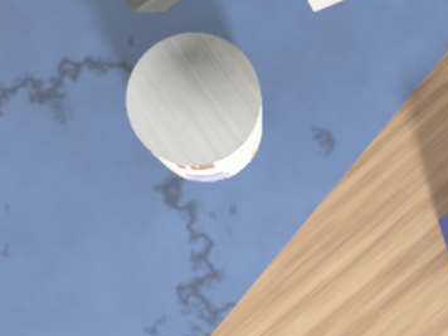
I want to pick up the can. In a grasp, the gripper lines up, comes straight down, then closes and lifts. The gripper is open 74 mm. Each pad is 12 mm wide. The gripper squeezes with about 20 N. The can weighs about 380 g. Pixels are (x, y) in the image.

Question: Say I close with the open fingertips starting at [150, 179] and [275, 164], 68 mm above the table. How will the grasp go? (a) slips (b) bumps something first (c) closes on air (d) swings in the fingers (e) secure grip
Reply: a
